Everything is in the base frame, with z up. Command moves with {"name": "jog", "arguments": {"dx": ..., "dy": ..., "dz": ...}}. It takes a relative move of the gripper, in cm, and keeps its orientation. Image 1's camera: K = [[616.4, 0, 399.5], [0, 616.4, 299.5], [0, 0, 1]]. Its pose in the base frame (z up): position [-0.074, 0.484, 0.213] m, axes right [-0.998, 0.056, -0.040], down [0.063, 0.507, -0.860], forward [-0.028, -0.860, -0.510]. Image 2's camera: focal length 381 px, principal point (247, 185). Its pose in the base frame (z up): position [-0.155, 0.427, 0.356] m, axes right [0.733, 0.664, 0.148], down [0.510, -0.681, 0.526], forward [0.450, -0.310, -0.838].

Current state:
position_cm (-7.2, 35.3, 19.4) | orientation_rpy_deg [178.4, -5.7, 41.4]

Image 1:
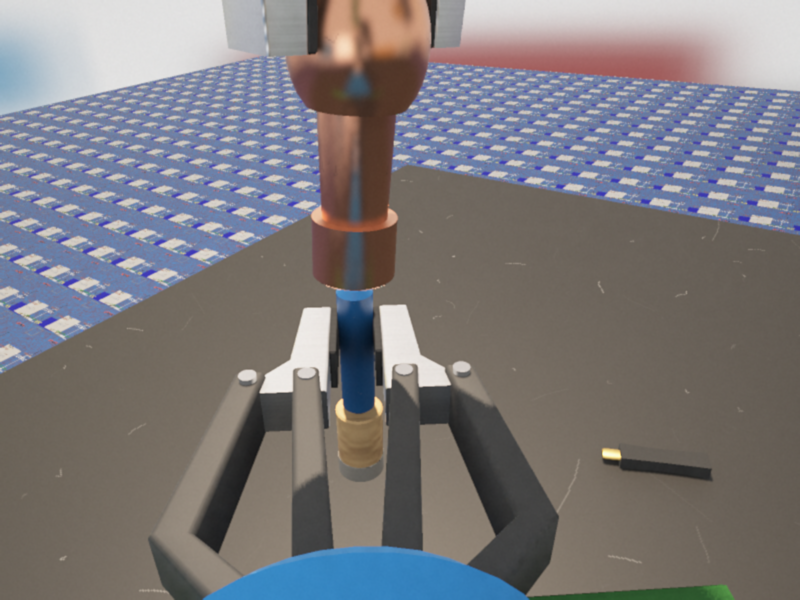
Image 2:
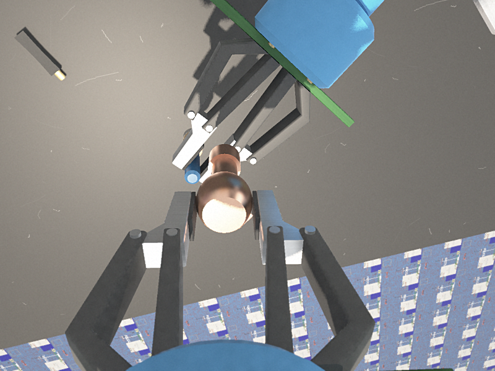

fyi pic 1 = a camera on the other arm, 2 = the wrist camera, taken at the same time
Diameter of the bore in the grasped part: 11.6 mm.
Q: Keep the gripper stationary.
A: {"name": "jog", "arguments": {"dx": 0.0, "dy": 0.0, "dz": 0.0}}
